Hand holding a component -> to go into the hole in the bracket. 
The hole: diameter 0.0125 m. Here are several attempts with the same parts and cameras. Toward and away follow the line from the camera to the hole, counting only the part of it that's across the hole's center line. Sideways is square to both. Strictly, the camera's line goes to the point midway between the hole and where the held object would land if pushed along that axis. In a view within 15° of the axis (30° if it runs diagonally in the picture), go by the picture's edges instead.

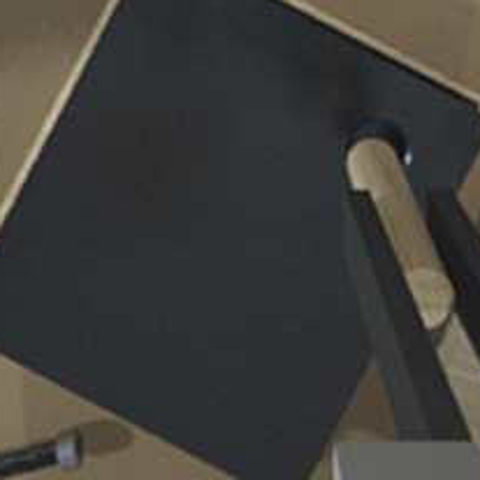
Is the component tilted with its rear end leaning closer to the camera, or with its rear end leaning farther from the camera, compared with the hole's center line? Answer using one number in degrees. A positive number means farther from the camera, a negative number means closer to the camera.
6

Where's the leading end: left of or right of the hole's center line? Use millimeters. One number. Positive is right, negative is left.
-2.0

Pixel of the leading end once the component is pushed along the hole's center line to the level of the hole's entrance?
(361, 139)

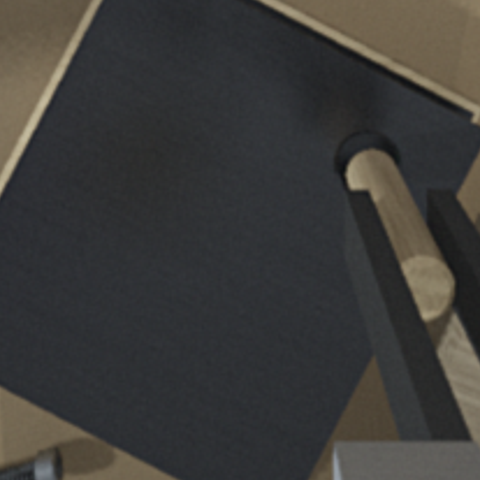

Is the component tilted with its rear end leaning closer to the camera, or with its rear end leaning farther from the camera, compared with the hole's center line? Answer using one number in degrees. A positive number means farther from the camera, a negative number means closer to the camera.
0

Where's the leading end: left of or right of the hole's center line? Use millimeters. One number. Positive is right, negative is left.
0.0

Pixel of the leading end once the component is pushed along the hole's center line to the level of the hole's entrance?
(367, 164)

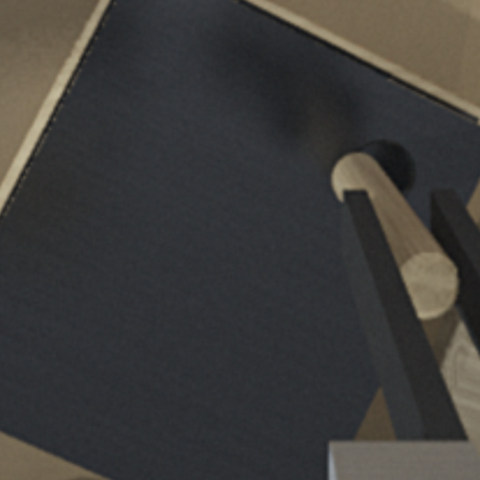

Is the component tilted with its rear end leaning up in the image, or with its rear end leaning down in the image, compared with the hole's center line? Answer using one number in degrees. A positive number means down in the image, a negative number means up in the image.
-1

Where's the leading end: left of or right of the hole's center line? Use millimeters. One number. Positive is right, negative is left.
-5.5

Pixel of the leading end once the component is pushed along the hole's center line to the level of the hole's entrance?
(355, 175)

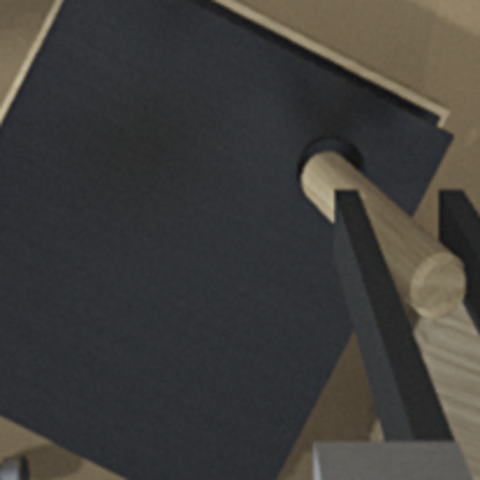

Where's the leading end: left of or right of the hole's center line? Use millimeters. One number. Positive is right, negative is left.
-1.7

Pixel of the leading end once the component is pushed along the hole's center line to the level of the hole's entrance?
(321, 168)

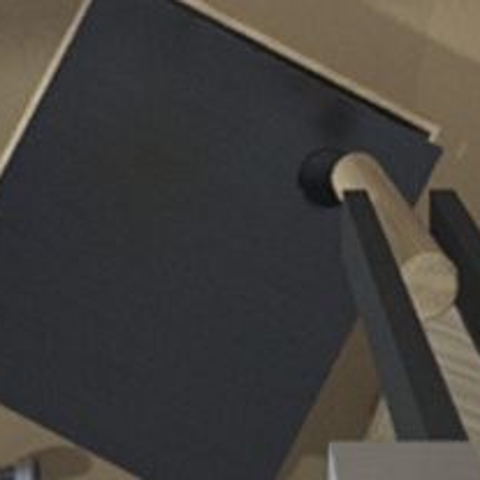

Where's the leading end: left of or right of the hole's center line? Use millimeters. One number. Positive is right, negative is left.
5.7

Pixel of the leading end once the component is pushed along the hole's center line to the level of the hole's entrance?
(344, 148)
